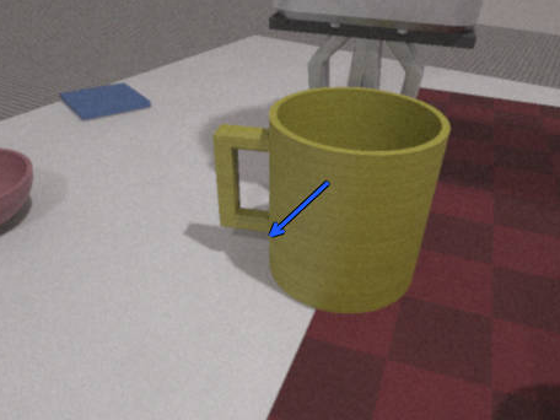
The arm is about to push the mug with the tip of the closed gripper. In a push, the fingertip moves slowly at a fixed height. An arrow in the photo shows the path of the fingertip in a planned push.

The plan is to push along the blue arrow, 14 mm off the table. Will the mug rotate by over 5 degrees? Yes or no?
Yes
